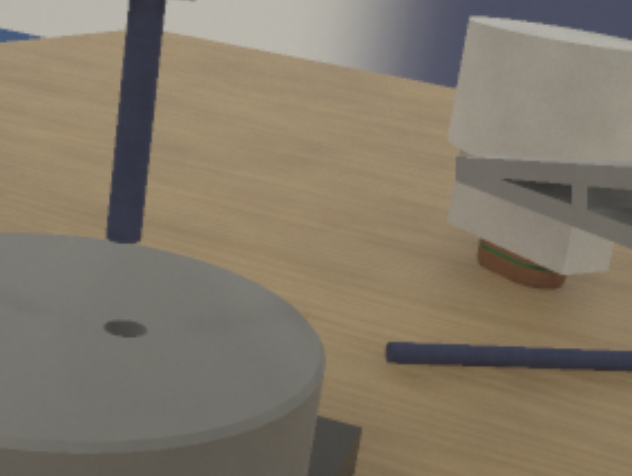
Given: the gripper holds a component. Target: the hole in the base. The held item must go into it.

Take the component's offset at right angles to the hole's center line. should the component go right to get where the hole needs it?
yes
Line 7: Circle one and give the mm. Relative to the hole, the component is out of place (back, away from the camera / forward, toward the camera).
Forward, toward the camera, 6 mm
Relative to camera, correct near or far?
Far
